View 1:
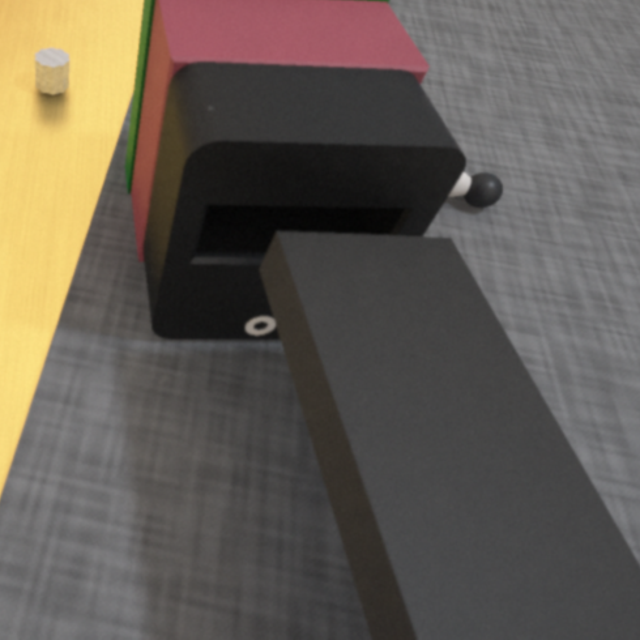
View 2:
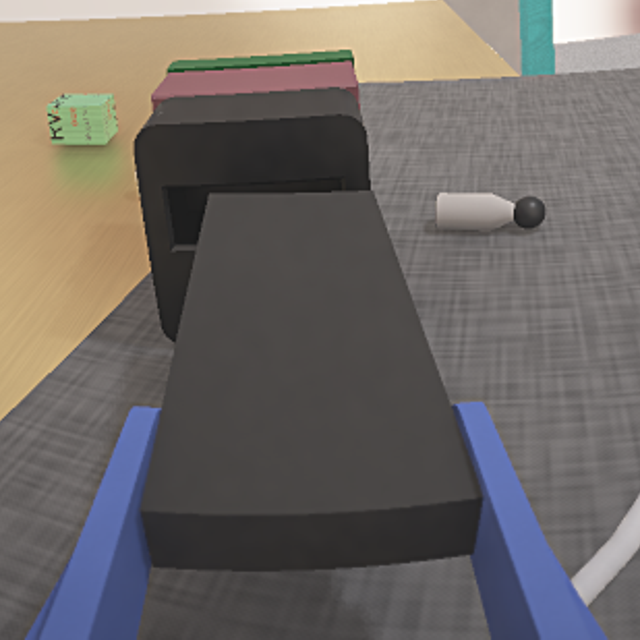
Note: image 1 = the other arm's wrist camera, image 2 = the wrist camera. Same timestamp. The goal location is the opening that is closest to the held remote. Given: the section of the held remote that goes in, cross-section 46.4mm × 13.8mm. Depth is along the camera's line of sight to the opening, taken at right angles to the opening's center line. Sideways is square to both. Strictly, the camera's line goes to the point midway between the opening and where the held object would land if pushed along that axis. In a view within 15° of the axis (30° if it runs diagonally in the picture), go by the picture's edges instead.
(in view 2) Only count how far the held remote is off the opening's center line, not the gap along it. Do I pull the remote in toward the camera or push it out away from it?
Push it out away from the camera, 5.7 mm.
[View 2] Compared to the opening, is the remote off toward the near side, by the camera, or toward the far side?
Toward the near side, 5.7 mm.
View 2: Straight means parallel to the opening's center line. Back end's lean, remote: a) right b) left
a
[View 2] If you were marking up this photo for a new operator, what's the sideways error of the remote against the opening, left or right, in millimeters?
Right, 10.4 mm
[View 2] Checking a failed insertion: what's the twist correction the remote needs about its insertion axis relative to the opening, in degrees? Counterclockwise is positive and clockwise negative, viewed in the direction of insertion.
4°
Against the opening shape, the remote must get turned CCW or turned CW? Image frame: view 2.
CCW
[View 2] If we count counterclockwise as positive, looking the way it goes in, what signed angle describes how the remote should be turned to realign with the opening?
4°
